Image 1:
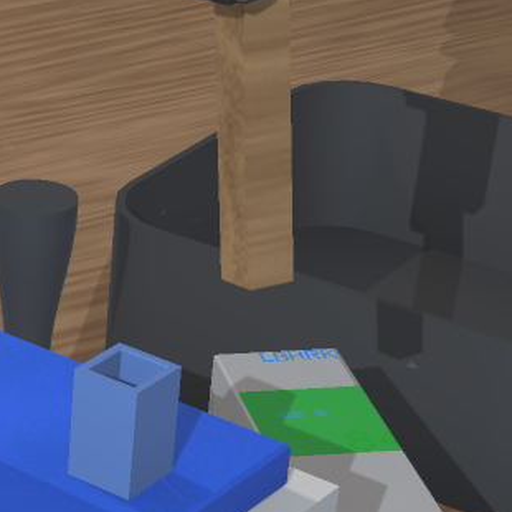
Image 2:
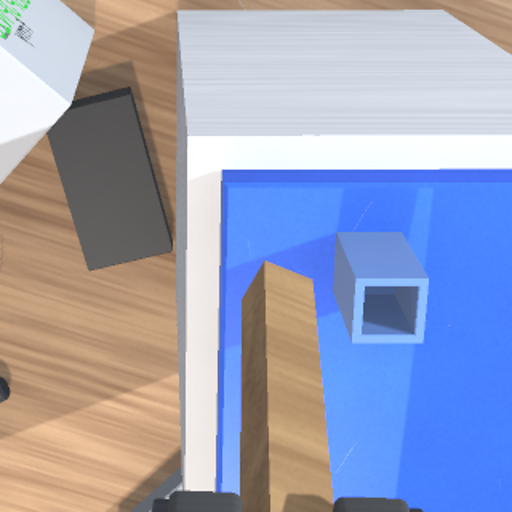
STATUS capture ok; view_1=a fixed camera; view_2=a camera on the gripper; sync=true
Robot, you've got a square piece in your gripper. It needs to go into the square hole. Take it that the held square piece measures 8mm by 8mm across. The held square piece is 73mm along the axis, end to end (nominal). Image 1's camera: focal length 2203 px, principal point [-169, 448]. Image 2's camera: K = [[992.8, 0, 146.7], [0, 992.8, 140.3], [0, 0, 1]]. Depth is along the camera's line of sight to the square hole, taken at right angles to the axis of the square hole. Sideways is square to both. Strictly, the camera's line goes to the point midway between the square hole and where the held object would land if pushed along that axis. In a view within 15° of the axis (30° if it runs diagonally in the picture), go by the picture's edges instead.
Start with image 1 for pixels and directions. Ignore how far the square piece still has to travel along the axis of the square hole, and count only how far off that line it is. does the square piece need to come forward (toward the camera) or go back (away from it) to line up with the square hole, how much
forward, 12 mm
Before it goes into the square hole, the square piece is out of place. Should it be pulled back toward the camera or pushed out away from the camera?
Pulled back
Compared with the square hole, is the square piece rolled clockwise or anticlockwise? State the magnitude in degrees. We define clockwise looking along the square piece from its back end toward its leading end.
Clockwise, 23°
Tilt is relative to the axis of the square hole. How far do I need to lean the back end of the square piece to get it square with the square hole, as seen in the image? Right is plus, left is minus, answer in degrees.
7°
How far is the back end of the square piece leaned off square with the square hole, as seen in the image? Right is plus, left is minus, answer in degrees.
-7°
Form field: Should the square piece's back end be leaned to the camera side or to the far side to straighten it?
The back end should be leaned 9° to the camera side.
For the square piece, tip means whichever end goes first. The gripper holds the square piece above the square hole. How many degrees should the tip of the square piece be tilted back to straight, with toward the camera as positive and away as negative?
-9°
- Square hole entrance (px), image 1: [128, 367]
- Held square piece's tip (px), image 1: [257, 281]
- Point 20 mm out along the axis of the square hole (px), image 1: [136, 251]
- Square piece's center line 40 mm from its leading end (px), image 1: [251, 25]
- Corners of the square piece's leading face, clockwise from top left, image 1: [221, 280], [263, 271], [293, 282], [250, 291]
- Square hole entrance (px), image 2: [389, 311]
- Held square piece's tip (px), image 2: [276, 287]
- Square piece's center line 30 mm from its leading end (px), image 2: [282, 432]
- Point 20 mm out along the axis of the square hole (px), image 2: [420, 375]
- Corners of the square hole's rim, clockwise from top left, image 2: [364, 286], [418, 287], [414, 334], [361, 334]
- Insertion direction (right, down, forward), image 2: [0.01, -0.30, 0.95]
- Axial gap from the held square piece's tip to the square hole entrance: 11 mm
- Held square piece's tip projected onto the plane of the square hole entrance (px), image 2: [269, 258]
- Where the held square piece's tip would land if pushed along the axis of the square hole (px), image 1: [250, 342]
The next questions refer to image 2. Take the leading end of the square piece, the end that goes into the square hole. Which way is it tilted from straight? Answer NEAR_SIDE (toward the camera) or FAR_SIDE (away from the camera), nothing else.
NEAR_SIDE
